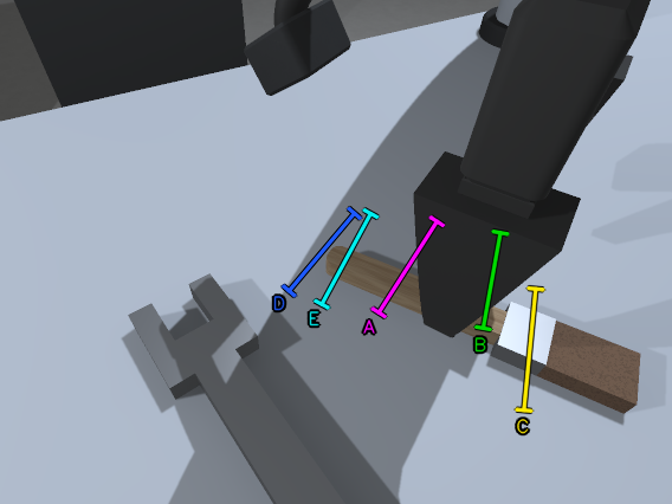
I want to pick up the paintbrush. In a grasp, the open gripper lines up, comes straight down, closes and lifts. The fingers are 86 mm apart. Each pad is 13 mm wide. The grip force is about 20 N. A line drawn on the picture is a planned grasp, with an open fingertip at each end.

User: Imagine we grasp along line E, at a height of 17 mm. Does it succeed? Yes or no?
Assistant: No
